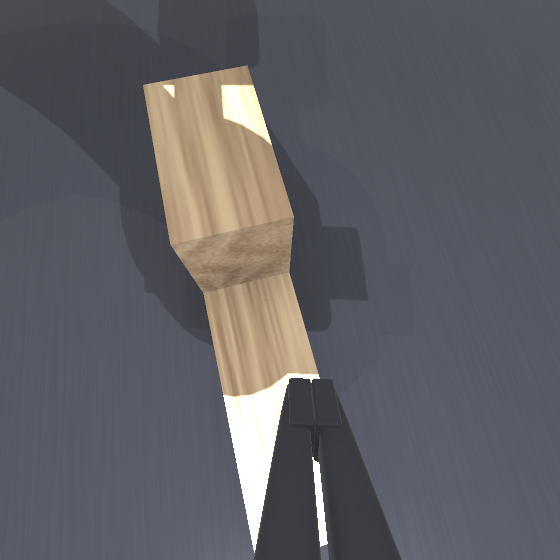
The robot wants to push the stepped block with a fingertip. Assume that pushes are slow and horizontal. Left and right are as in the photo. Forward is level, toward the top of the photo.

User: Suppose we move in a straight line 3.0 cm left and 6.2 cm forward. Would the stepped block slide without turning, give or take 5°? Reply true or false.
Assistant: true

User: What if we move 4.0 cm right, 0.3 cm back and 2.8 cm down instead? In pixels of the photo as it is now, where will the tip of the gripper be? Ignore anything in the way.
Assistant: (407, 403)

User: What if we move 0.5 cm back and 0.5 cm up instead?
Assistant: (311, 413)

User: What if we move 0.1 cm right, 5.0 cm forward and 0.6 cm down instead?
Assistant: (307, 258)

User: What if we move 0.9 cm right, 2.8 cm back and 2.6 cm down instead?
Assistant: (329, 477)

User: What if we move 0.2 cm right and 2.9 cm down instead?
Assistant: (307, 397)

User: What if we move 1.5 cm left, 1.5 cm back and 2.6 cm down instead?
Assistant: (264, 439)
